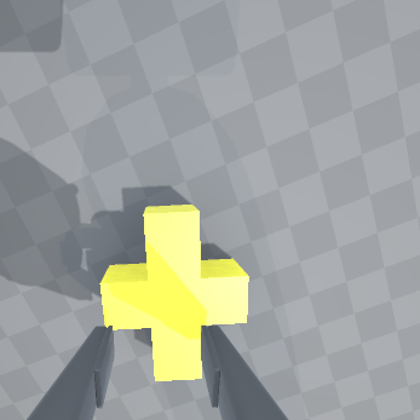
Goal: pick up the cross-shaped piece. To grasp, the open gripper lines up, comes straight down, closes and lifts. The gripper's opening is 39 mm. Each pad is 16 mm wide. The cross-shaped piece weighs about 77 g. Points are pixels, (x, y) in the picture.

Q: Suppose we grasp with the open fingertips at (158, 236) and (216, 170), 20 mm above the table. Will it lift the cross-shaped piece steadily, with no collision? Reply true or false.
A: false
